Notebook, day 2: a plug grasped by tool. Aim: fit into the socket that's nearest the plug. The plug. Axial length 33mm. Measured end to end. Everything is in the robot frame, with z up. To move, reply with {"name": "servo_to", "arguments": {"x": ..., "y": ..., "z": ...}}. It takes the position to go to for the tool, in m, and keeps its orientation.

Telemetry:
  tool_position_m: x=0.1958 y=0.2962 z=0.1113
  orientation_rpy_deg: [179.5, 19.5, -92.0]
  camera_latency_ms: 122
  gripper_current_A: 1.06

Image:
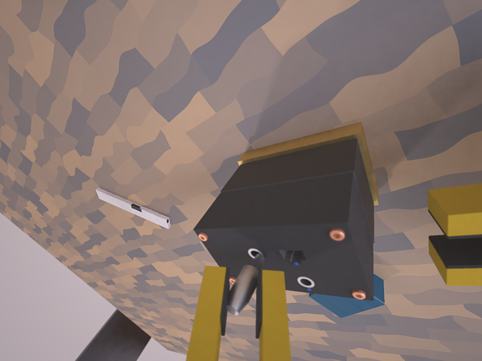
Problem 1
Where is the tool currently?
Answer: x=0.1958 y=0.2962 z=0.1113
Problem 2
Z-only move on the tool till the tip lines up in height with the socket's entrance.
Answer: {"name": "servo_to", "arguments": {"x": 0.1958, "y": 0.2962, "z": 0.1110}}
